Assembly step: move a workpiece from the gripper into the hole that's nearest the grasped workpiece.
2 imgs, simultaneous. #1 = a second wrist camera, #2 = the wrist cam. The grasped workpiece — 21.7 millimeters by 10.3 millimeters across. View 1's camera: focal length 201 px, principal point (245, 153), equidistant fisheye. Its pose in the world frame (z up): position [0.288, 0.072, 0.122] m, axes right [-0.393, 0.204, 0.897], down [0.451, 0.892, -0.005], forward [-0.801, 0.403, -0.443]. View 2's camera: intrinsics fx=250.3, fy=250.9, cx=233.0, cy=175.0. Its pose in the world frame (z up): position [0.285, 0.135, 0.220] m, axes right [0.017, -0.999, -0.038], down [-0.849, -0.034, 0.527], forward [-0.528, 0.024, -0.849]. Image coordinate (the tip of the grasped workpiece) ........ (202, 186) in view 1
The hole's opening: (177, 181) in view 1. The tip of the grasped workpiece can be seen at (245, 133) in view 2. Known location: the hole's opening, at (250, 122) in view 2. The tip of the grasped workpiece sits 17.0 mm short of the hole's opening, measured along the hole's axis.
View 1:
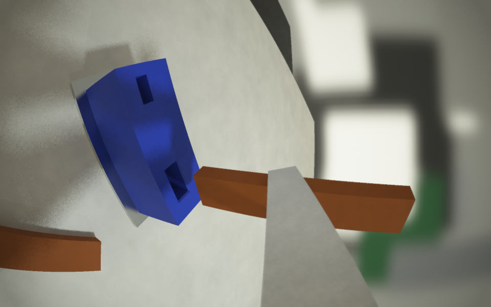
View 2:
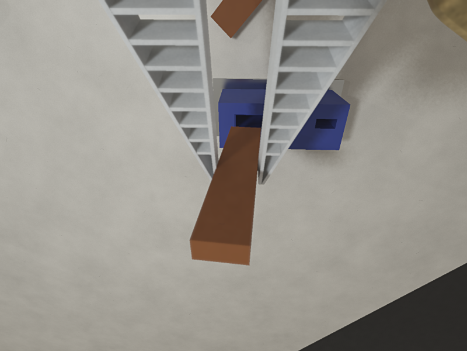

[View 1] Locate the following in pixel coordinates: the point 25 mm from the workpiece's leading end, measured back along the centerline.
(240, 192)

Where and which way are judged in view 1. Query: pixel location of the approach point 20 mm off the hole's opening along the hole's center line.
(202, 184)

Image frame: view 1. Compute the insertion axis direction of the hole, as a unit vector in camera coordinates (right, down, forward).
[-0.90, 0.01, 0.44]

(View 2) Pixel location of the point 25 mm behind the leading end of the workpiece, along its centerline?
(242, 148)

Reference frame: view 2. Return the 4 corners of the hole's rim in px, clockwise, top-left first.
(235, 115), (265, 115), (264, 129), (235, 129)

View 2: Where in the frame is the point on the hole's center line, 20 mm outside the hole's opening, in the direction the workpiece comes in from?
(250, 132)

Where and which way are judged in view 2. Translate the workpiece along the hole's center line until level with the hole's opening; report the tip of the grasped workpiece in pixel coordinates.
(245, 125)

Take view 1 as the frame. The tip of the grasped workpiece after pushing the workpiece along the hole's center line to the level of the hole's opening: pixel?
(182, 183)

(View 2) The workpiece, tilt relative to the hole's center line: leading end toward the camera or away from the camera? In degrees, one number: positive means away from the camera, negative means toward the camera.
0

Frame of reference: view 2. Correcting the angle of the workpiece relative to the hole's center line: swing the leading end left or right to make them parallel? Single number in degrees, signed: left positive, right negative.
+5

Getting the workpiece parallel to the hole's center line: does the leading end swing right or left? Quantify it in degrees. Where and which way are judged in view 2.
5° left

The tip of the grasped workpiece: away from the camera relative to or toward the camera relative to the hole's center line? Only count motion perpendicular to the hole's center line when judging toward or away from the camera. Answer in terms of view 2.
Away

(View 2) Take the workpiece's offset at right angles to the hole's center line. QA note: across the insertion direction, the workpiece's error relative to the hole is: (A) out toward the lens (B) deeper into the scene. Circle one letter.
B

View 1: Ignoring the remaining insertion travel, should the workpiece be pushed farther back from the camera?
No.

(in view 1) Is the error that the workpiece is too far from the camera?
Yes
